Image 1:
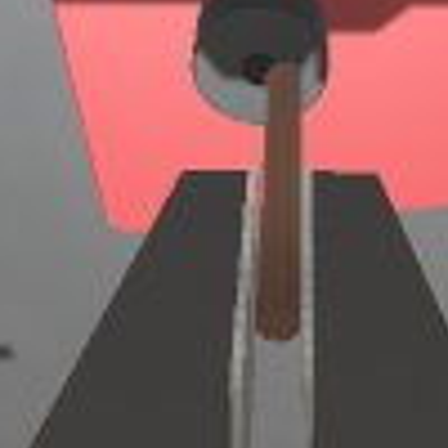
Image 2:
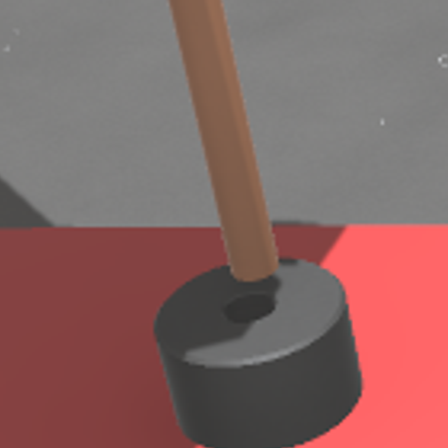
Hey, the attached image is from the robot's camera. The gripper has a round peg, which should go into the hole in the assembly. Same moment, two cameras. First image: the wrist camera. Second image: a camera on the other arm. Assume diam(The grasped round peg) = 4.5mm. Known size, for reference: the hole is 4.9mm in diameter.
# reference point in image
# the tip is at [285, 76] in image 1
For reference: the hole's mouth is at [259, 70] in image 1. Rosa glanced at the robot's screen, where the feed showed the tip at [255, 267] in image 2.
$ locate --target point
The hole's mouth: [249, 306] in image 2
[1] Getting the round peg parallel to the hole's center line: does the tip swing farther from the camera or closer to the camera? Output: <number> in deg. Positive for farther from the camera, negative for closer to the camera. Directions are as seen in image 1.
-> 0
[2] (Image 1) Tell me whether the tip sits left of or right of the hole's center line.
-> right
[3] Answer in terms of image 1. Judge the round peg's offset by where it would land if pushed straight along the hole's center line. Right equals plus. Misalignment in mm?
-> 3.3 mm
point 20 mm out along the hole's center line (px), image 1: [254, 161]
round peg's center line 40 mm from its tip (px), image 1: [279, 286]
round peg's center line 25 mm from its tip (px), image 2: [200, 24]
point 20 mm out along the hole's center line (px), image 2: [205, 116]
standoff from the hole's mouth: 2.2 mm
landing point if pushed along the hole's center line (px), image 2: [259, 287]
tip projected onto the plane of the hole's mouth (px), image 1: [285, 68]
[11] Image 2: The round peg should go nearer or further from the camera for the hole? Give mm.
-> Nearer, 3.1 mm.
